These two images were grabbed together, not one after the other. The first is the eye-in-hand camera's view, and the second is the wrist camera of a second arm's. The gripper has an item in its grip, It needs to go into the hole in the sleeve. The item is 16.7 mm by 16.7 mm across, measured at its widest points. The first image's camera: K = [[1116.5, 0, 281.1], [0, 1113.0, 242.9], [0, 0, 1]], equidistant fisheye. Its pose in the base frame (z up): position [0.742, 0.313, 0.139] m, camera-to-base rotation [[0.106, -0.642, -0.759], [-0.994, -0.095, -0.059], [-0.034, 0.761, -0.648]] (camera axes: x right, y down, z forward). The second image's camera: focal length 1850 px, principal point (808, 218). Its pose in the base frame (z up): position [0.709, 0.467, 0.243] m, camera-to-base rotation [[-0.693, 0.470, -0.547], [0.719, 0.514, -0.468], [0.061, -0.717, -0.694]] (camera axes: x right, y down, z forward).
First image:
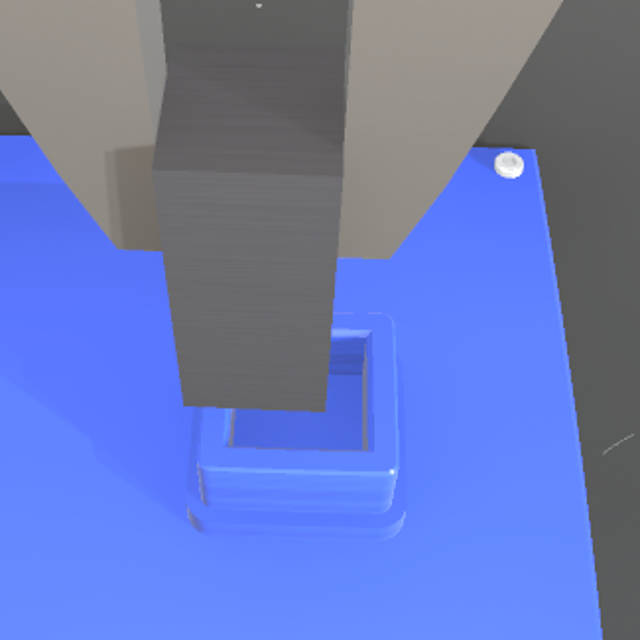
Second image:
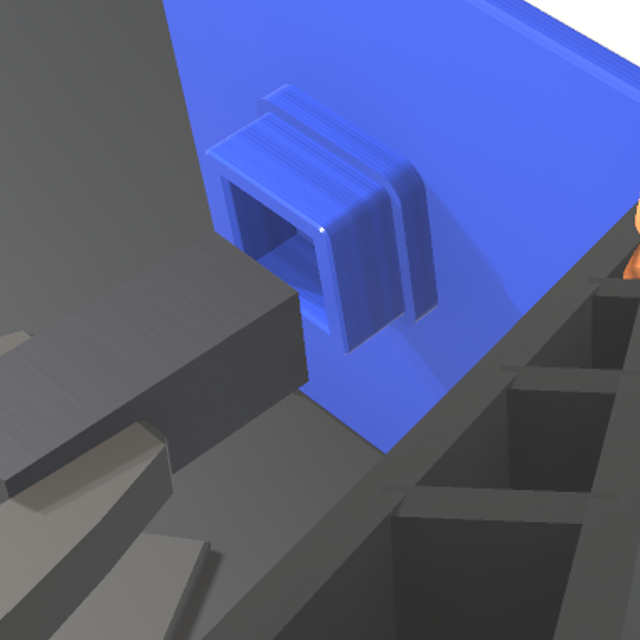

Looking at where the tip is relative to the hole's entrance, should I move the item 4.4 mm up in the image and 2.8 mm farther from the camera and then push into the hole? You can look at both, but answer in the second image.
Not yet. Swing the item's rear end 2° farther from the camera, pivoting on its tip. Then make that move, and slide it straight in.
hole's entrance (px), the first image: (299, 387)
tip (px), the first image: (258, 349)
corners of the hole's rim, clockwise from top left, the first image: (236, 330), (366, 334), (368, 447), (228, 443)
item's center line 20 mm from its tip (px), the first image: (255, 250)
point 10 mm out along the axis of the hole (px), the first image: (301, 341)
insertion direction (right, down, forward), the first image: [0.00, 0.65, 0.76]
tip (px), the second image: (261, 306)
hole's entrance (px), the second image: (275, 255)
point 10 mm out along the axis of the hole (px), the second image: (215, 295)
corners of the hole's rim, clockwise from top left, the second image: (224, 180), (310, 240), (326, 329), (243, 269)
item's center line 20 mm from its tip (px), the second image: (133, 387)
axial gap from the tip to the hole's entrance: 6.9 mm
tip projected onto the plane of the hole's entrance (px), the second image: (302, 277)
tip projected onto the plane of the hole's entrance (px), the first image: (258, 380)
